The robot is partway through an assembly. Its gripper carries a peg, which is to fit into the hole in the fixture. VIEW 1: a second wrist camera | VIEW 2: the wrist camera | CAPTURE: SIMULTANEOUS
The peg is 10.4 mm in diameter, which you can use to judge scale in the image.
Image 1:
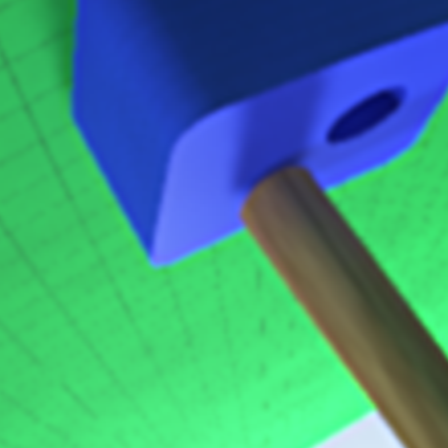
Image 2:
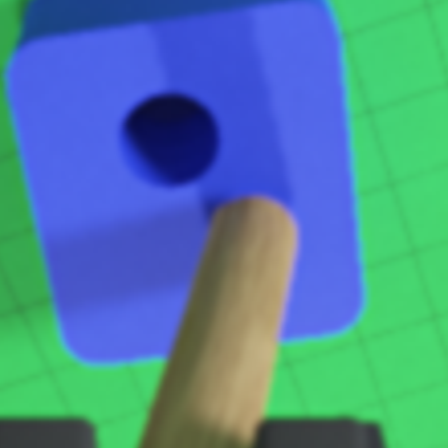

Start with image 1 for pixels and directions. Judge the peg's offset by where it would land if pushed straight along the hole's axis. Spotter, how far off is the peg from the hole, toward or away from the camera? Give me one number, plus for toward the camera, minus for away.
-1.7 mm
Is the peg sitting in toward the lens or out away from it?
out
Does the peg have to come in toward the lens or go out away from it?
in
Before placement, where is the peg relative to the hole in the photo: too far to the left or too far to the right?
It's too far to the left.
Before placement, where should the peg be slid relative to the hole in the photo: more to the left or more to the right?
It should be slid more to the right.
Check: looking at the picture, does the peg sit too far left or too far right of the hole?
Too far left
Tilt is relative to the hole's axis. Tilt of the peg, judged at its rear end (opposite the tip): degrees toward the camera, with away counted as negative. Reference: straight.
9°
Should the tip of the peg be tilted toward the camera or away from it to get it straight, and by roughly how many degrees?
Toward the camera, 9°
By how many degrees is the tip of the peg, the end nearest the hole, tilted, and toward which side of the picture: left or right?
4° to the left
